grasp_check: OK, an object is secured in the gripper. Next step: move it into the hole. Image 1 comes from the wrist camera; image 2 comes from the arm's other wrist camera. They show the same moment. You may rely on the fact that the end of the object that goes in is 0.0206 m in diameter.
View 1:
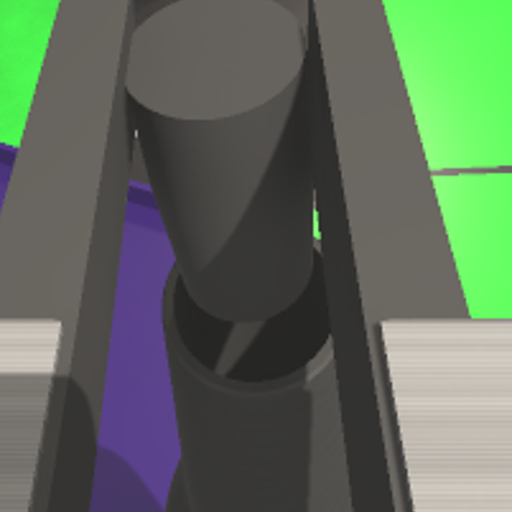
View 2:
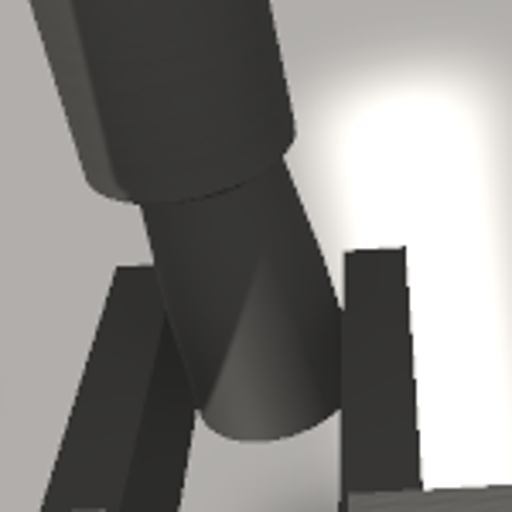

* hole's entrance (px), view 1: [254, 296]
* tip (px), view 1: [247, 258]
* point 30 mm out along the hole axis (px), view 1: [239, 117]
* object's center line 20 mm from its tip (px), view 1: [228, 141]
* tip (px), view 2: [206, 162]
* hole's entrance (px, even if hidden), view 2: [191, 151]
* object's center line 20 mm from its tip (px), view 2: [250, 299]
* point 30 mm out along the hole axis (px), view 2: [246, 360]
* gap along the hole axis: 3 mm
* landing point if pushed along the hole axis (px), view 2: [200, 138]
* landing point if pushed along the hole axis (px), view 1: [248, 275]
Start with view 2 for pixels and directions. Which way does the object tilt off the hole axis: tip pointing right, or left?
left
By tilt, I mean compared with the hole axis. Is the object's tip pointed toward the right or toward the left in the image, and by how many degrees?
Toward the left, 3°
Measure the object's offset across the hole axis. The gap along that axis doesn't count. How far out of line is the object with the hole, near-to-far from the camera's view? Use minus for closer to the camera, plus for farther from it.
+3 mm
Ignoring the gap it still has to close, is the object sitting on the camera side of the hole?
No
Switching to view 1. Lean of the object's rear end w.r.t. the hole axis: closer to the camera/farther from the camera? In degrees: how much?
1° farther
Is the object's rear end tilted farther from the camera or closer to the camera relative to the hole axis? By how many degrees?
1° farther
